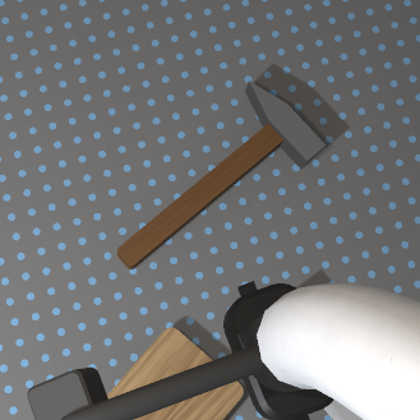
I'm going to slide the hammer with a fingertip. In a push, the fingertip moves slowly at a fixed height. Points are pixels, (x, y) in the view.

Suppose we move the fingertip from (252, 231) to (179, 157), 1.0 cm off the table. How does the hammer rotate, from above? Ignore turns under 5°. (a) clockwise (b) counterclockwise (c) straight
a
